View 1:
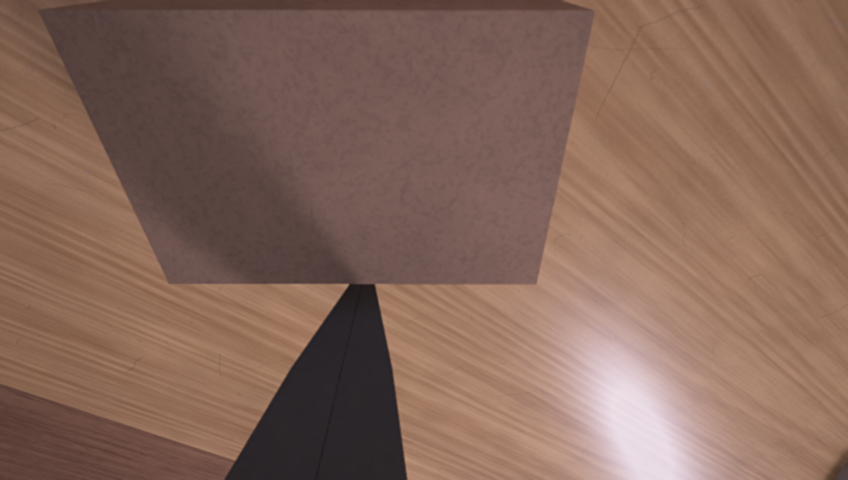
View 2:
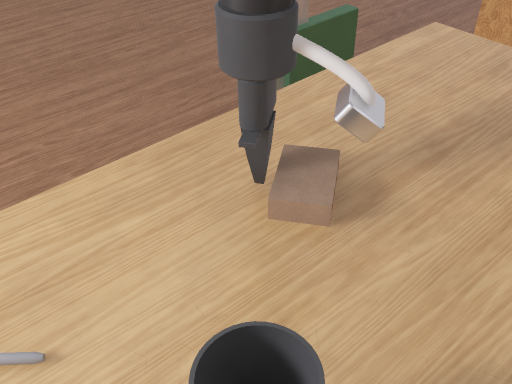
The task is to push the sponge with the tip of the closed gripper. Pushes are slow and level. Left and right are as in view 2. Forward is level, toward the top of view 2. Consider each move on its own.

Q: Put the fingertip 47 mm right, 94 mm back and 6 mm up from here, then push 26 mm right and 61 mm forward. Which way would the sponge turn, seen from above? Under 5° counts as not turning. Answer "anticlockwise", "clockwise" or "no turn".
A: anticlockwise

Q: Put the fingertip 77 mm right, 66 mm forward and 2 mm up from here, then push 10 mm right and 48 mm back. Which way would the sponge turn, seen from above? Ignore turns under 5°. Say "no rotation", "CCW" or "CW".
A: CW

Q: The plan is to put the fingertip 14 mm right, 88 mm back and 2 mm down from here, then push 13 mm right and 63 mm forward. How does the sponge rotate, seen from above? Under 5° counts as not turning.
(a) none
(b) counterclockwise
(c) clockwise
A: c

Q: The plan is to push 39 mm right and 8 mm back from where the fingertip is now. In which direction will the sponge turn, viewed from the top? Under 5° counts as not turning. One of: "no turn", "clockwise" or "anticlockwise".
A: no turn

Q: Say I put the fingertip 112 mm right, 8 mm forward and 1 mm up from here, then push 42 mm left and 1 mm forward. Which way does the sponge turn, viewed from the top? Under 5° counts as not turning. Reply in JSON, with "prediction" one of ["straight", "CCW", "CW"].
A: {"prediction": "CCW"}

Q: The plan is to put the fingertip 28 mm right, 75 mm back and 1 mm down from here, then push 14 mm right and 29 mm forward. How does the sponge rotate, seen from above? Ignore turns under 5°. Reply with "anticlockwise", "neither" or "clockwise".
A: neither

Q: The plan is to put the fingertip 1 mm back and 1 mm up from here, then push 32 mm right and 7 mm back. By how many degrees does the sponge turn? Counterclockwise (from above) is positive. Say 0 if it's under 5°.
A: 0

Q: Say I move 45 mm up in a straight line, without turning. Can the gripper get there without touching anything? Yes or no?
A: Yes

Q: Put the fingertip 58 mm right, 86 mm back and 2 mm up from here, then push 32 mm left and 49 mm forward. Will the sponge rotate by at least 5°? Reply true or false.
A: true

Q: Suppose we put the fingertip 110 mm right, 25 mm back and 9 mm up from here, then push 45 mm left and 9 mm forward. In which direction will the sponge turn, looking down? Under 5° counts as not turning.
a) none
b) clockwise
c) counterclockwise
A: a
